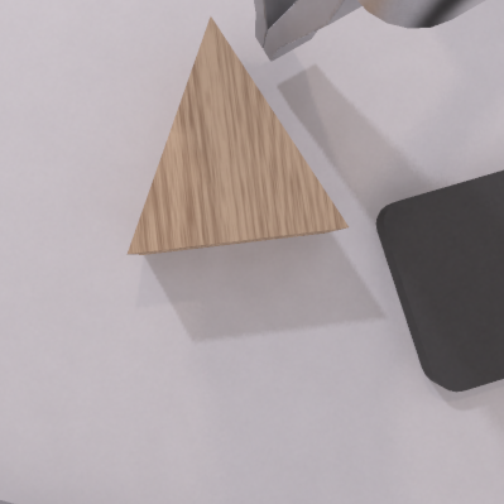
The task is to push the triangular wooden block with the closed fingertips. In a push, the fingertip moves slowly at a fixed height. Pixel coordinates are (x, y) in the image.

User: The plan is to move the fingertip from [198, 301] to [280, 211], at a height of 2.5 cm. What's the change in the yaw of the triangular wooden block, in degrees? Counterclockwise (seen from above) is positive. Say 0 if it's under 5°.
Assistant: 24
